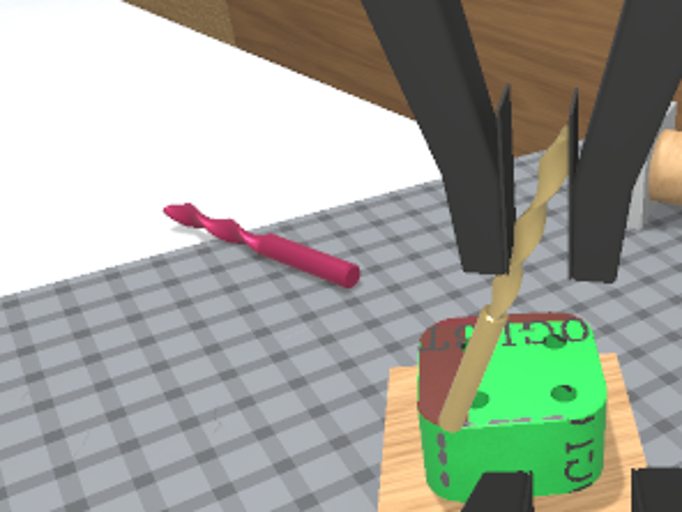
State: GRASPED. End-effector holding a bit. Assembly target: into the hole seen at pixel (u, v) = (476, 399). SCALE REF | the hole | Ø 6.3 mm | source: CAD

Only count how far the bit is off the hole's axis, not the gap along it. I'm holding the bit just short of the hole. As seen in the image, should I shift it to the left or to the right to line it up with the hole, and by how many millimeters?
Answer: To the right, 6 mm

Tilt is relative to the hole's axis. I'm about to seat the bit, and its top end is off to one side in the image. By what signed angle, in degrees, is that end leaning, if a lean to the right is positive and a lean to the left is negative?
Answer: 19°

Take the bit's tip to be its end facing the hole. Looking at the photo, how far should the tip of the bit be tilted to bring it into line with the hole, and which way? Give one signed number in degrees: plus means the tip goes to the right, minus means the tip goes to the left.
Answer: 19°

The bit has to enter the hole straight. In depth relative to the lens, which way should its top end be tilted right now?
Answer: Away from the lens

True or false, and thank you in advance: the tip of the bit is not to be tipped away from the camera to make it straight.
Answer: True

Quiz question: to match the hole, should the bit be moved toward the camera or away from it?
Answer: Away from it

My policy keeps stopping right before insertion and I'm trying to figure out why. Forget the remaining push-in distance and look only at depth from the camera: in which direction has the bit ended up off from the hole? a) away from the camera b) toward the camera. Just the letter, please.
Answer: b

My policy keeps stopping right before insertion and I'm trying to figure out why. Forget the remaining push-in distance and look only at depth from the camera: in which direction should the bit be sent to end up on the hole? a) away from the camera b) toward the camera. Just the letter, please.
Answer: a
